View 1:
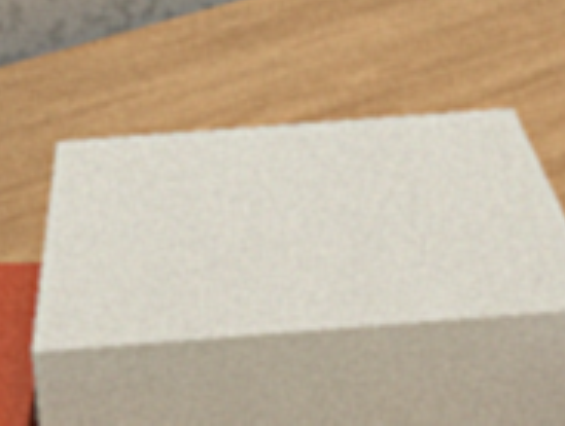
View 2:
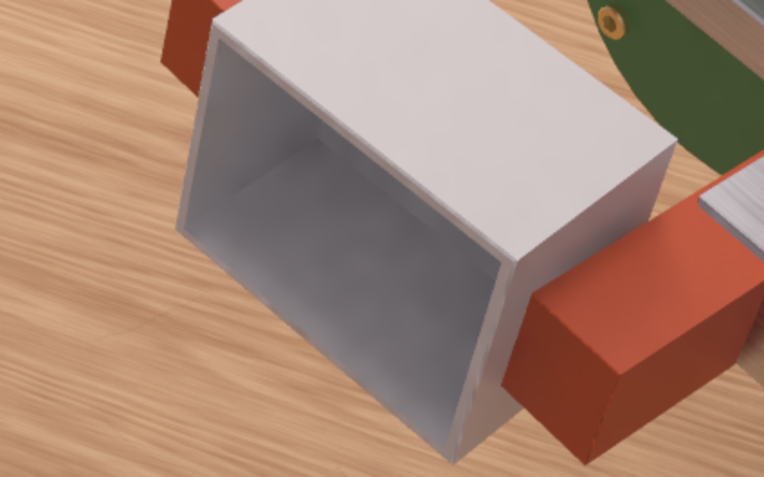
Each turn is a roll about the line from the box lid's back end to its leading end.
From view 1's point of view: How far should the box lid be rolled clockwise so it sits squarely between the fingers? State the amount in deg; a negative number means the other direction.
-0.3

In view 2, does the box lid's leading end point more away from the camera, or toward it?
Toward

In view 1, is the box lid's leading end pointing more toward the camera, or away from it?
Away
